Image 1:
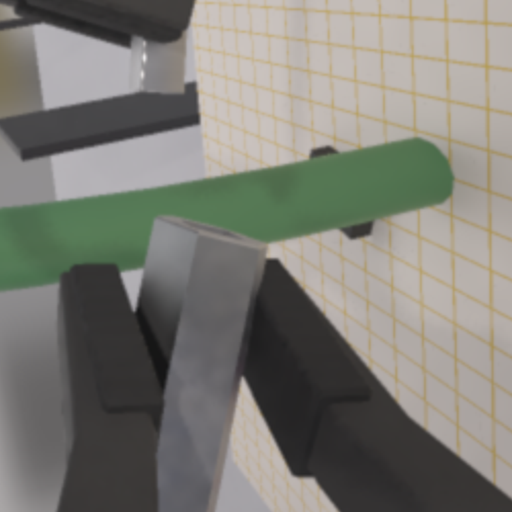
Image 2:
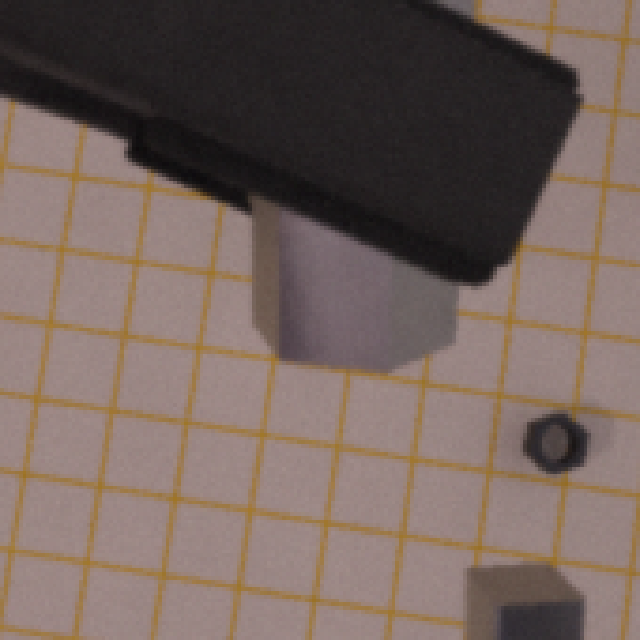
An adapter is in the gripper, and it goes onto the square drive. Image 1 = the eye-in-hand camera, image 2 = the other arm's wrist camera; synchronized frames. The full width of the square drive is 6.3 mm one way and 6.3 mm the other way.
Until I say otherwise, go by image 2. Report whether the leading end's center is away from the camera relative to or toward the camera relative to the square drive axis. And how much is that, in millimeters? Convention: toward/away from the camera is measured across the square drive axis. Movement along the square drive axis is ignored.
0.9 mm away

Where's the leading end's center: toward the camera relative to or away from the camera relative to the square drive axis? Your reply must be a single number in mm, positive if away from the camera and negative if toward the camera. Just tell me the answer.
0.9

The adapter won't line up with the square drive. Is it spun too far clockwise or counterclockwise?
It's spun 5° too far counterclockwise.

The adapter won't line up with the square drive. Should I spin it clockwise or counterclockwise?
Spin it 5° clockwise.

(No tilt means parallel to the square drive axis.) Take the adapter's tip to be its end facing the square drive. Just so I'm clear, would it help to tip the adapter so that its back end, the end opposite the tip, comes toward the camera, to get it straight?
No
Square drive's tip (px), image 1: (155, 91)
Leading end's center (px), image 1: (211, 229)
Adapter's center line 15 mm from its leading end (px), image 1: (186, 351)
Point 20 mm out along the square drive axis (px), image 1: (147, 232)
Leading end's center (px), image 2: (350, 336)
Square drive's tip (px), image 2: (523, 583)
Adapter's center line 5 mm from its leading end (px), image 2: (352, 268)
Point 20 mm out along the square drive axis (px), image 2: (531, 299)
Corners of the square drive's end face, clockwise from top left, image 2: (463, 567), (548, 561), (588, 599), (496, 606)
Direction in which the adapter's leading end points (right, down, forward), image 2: [0.02, 0.94, 0.34]
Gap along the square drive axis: 17.0 mm
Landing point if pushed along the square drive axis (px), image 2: (350, 566)
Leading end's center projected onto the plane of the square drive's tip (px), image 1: (219, 93)

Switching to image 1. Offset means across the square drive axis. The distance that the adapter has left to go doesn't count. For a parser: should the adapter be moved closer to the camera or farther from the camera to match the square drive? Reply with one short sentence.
It should be moved farther from the camera.

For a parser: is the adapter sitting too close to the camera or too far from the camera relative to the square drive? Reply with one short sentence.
It is too close to the camera.
